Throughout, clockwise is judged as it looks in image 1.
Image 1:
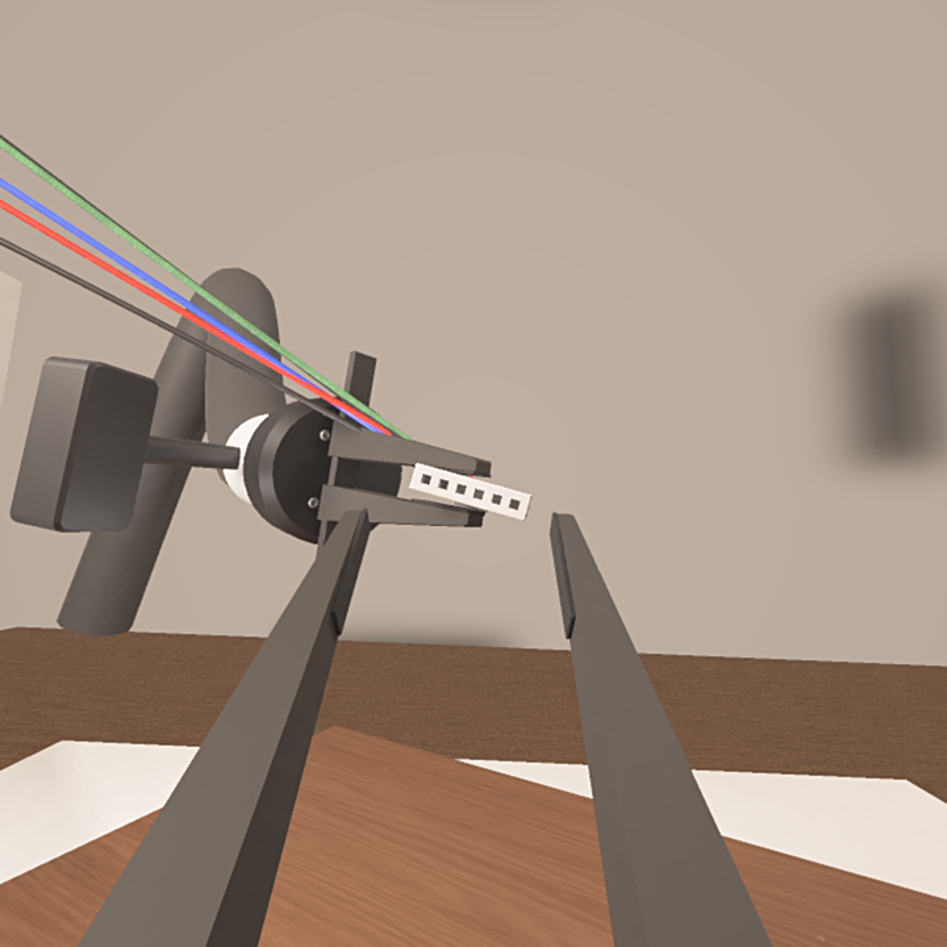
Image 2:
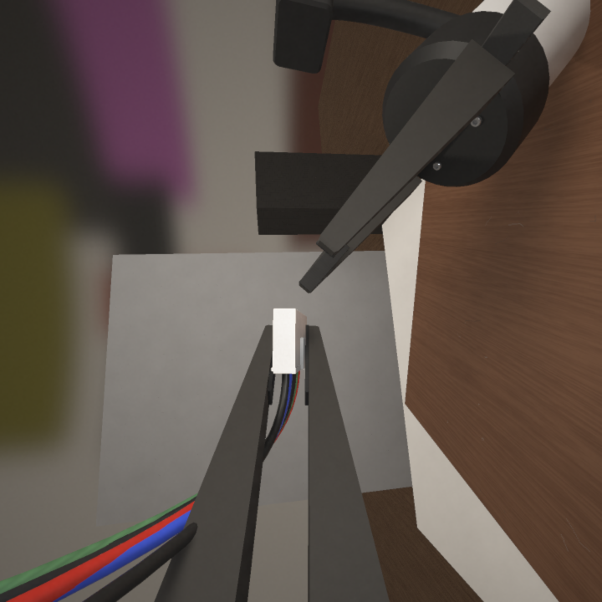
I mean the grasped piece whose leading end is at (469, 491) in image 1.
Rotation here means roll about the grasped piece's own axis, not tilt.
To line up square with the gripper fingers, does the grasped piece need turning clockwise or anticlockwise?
anticlockwise
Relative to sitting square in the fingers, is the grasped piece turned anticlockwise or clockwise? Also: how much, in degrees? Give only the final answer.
7 deg clockwise
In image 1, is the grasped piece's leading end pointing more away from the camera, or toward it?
toward
